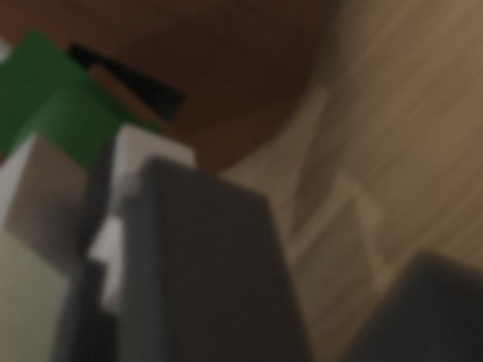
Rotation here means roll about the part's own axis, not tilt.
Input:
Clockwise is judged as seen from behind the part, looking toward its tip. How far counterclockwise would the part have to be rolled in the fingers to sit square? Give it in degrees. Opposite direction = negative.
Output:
18

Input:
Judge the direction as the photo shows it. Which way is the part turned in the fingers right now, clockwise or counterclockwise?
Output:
Clockwise

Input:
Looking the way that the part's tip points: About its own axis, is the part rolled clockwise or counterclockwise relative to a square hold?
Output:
Clockwise

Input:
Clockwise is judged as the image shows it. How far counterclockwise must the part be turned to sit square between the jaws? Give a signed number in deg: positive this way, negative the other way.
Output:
18
